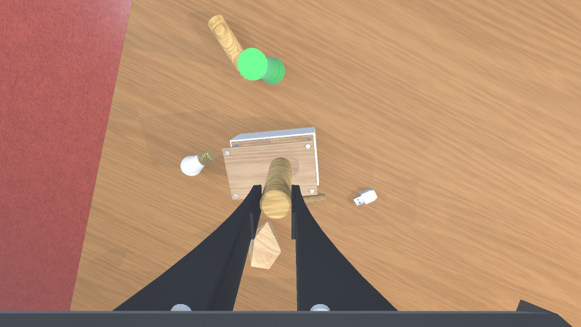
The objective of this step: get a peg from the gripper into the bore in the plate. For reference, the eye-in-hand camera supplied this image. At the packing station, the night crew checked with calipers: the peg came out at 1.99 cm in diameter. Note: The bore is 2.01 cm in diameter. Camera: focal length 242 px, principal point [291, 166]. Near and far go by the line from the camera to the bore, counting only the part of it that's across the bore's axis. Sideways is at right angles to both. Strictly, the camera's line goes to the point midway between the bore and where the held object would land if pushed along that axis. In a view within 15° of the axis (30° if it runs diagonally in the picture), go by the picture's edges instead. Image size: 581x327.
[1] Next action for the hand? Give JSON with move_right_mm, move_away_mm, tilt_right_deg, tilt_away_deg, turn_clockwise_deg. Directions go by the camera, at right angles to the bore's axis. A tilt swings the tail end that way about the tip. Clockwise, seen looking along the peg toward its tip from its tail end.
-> {"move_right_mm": 7.2, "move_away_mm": 10.7, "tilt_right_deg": -5, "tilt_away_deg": 2, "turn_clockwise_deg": 0}
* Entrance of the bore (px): [288, 166]
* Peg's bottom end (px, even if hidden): [280, 167]
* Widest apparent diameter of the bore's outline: 19 px
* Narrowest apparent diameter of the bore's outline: 17 px
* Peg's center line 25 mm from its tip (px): [279, 177]
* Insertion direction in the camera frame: [0.09, -0.32, 0.94]
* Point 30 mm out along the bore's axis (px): [285, 176]
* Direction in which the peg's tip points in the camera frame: [0.00, -0.32, 0.95]
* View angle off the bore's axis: 20 degrees
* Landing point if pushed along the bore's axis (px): [285, 155]
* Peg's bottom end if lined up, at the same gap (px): [284, 180]
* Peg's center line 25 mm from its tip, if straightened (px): [276, 177]
